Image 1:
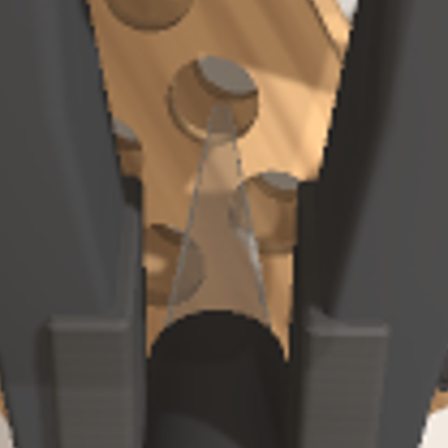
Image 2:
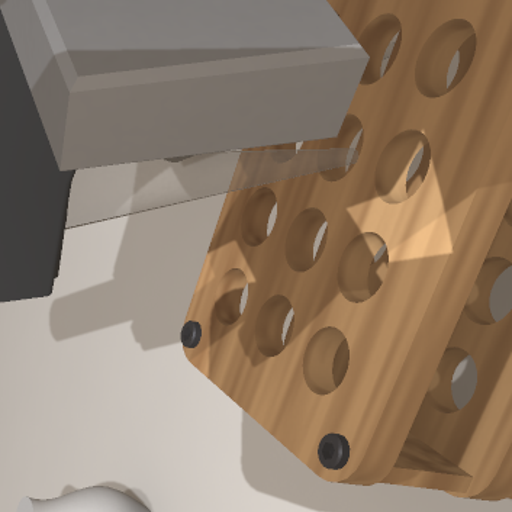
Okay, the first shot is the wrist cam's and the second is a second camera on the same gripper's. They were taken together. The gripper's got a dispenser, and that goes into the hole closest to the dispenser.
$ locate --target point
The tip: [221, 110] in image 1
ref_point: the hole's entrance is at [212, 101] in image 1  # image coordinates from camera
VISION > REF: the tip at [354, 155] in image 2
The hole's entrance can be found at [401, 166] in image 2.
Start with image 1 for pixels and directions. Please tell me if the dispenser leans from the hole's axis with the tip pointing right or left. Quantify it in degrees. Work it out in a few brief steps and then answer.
Tip at [221, 110]
50 mm back along its center line: [216, 392]
If it were straight, that would be at [157, 243]
The difference has a component of 58.7 px right
At about 11.28 px/mm, that's 58.7 / 11.28 = 5.2 mm
Its tail end leans asin(5.2 / 50) = 6° that way, so its tip points left
Final answer: Left, 6 degrees
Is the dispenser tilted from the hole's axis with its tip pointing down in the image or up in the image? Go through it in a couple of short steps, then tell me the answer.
Tip at [221, 110]
50 mm back along its center line: [216, 392]
If it were straight, that would be at [157, 243]
The difference has a component of 155.5 px down in the image
At about 10.48 px/mm, that's 155.5 / 10.48 = 14.8 mm
Its tail end leans asin(14.8 / 50) = 17° that way, so its tip points up in the image
Final answer: Up
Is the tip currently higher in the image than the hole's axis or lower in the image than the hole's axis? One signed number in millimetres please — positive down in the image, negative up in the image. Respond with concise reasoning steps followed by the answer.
Tip at [221, 110], hole at [212, 101]
Gap along the axis ≈ 10.3 mm
Pushed straight in, it lands at [230, 90]
Its miss has a component of 11.5 px up in the image
Scale that way ≈ 7.84 px/mm
Offset = 11.5 / 7.84 = 1.5 mm
Final answer: -1.5
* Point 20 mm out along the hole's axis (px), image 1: [192, 141]
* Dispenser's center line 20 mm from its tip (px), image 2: [223, 172]
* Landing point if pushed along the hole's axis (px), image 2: [413, 168]
